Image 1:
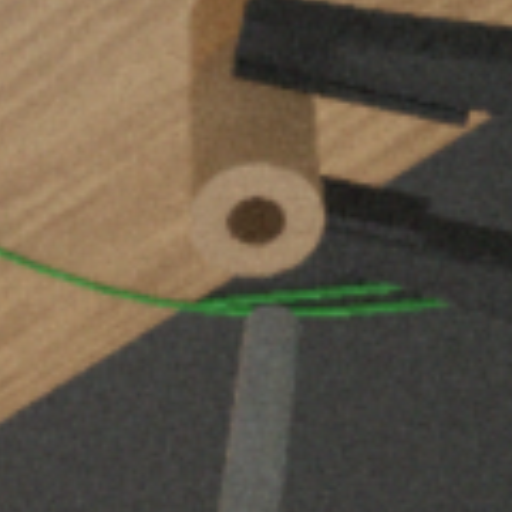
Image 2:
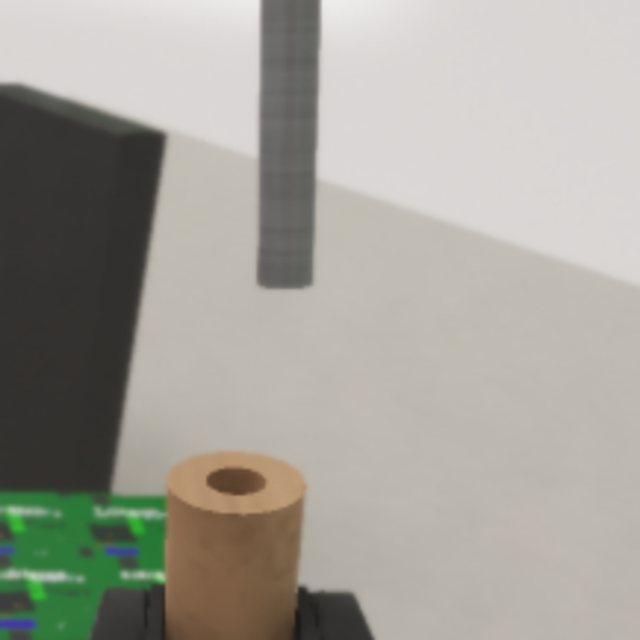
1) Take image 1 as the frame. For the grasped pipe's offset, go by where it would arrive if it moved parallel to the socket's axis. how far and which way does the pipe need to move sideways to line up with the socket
1.5 mm left
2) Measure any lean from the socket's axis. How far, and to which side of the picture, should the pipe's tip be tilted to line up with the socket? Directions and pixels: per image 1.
7° to the left
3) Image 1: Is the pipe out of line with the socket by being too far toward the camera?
Yes
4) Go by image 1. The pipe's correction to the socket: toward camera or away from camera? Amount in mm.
Away from camera, 4.2 mm.
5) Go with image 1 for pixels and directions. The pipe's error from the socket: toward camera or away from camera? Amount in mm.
Toward camera, 4.2 mm.
